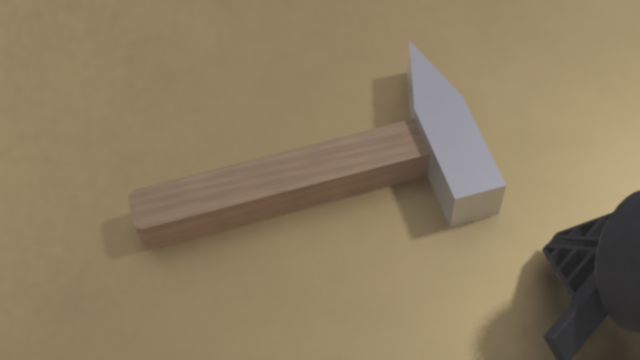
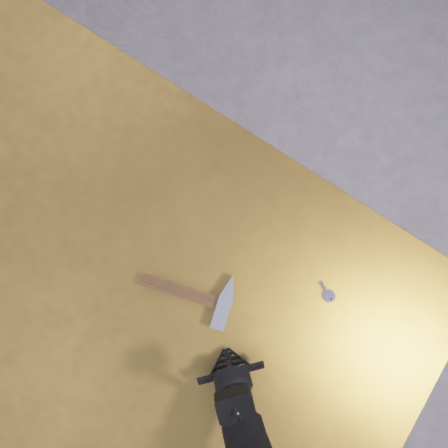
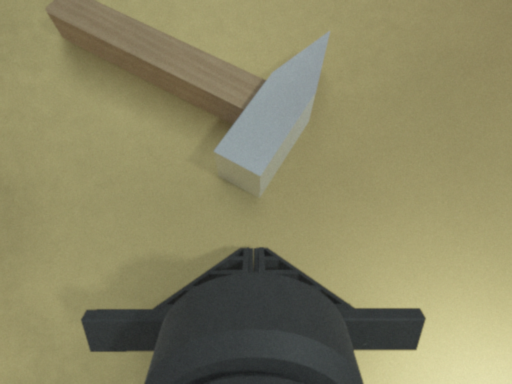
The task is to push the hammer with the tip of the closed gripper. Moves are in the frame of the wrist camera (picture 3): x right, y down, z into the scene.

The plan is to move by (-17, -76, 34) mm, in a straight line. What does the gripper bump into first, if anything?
The hammer

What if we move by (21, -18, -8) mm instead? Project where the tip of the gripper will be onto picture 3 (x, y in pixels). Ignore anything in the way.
(297, 217)

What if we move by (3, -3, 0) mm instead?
(260, 246)

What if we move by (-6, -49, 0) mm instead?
(241, 155)
